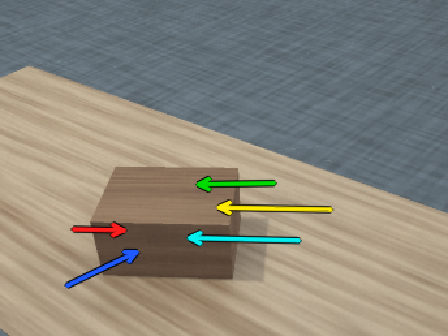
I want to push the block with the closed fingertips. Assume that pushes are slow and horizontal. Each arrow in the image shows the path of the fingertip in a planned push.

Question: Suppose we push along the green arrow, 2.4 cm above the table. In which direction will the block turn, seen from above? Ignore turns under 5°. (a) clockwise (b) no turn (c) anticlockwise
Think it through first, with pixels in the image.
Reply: The push goes from (273, 183) to (198, 184).
In the image, it goes mostly left.
The center of mass is at (171, 220). Projected to the push's height, it's at (170, 210).
The push's line passes above the center of mass.
Pushing left, above the center of mass, turns it counterclockwise.
Answer: c
